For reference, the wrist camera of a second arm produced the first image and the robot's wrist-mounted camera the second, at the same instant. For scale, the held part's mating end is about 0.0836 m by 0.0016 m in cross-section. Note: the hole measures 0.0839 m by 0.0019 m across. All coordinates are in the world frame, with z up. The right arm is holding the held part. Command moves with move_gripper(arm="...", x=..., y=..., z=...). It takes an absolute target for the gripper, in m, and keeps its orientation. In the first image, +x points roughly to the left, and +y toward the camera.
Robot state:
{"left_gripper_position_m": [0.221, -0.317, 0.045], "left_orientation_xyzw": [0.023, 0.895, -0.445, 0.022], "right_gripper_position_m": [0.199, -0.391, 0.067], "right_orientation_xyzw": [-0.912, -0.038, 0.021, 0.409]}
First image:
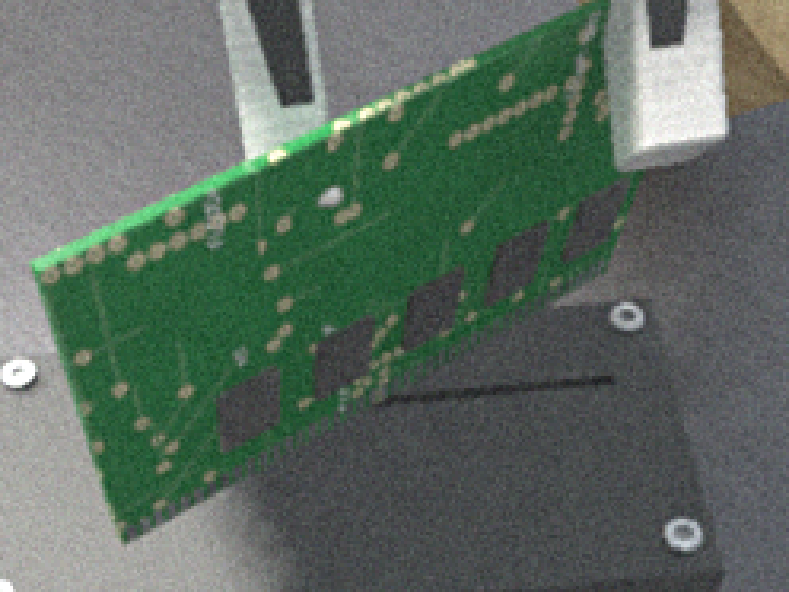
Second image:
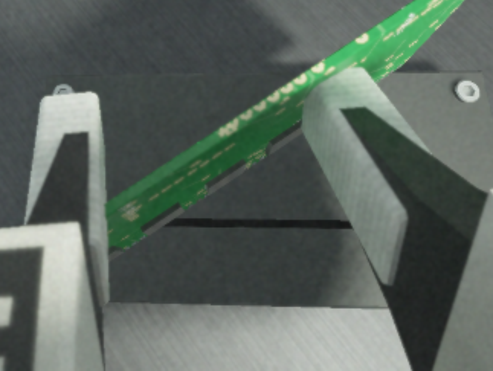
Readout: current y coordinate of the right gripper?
-0.391
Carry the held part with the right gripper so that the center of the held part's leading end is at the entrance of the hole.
move_gripper(arm="right", x=0.203, y=-0.402, z=0.052)
